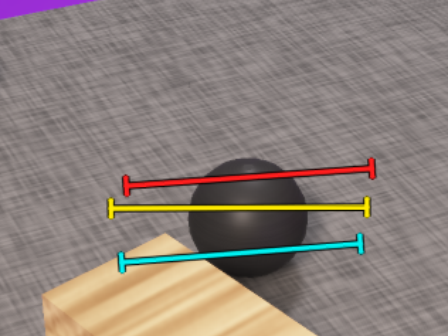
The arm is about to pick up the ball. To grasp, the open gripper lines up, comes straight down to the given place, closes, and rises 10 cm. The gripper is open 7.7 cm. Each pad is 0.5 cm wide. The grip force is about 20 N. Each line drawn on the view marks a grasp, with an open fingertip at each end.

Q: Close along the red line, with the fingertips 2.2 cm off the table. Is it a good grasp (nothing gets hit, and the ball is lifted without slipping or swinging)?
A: No
